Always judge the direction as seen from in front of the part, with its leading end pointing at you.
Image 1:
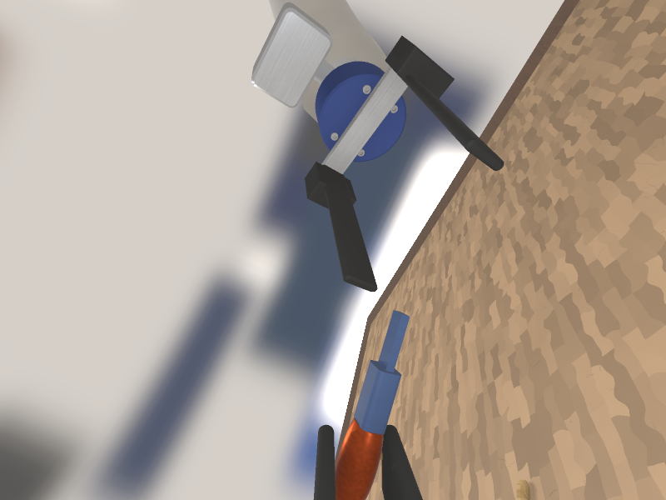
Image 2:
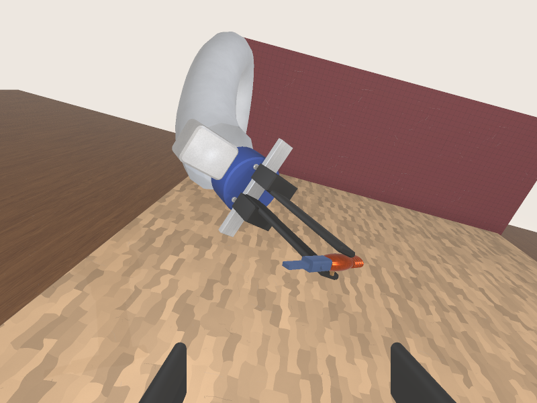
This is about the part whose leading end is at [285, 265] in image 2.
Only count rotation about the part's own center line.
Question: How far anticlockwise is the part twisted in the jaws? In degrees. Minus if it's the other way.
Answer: 14
